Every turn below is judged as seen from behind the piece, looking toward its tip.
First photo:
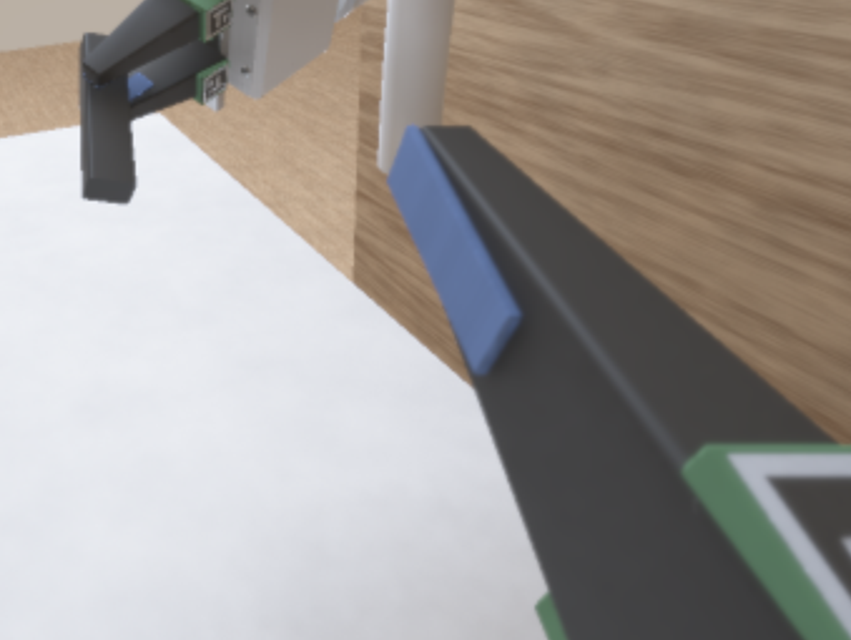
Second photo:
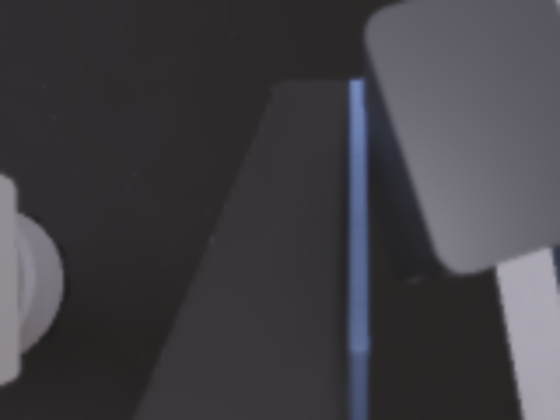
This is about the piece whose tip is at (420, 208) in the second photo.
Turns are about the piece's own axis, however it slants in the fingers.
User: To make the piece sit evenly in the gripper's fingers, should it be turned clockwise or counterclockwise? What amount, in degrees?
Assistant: clockwise, 18 deg
